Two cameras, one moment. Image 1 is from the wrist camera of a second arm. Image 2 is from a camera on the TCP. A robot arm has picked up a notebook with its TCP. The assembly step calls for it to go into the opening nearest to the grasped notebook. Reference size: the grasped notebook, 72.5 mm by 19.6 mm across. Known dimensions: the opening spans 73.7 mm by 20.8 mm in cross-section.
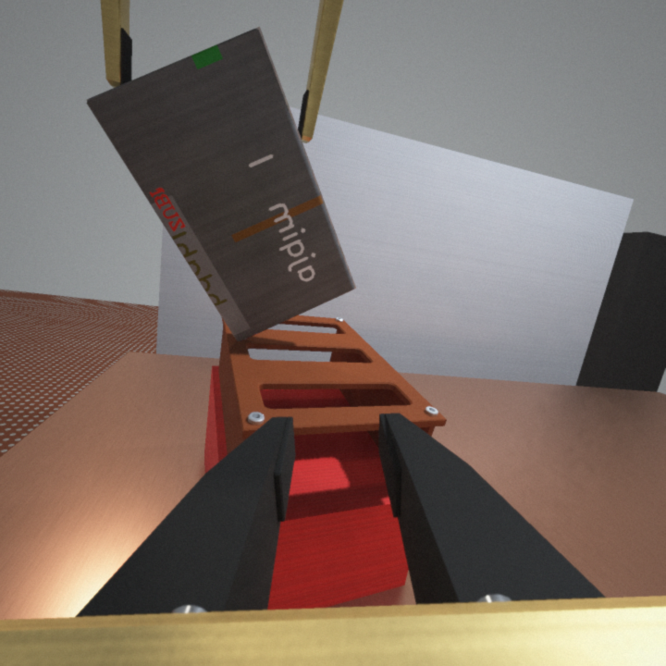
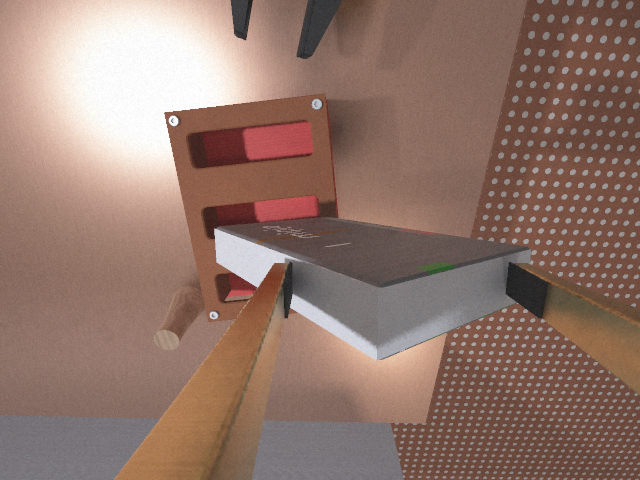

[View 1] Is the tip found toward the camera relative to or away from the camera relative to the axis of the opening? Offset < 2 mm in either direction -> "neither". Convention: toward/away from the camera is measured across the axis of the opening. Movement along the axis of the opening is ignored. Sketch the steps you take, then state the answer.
View 1: tip at (295, 309), opening at (311, 352)
View 2: tip at (278, 237), opening at (261, 217)
Let g be the gap along the axis, d the offset away from view 1's camera, and s the offset to the right in view 1
s ≈ -14.4 mm
In view 1 it looks 22.6 mm out along the axis: 0.92 g + 0.4 d + 0.02 s = 22.6
In view 2 it looks 2.5 mm out along the axis: 0.25 g + 0.85 d + 0.46 s = 2.5
Solving: g = 23.2 mm, d = 3.9 mm
So: away

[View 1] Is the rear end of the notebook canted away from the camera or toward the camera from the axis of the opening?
toward

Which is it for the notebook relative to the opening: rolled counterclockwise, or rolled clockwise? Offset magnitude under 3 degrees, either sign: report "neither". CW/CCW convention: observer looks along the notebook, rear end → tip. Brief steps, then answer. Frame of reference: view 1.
Across its tip, its midline runs from (237, 335) to (351, 283)
Matched to the opening, that would run from (238, 338) to (348, 281)
So it's rolled about 7° clockwise
So: clockwise
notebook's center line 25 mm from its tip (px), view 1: (276, 271)
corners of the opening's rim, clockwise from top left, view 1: (246, 342), (359, 348), (373, 362), (251, 358)
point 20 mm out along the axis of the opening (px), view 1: (318, 321)
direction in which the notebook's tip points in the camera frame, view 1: [0.35, 0.79, 0.50]
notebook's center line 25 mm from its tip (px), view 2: (301, 244)
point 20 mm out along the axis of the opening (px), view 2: (256, 224)
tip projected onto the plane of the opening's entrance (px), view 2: (283, 228)
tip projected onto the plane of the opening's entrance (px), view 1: (288, 345)

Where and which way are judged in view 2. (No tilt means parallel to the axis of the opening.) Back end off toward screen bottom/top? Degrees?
Toward screen top, 4°

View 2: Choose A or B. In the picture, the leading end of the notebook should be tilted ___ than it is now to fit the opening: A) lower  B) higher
B
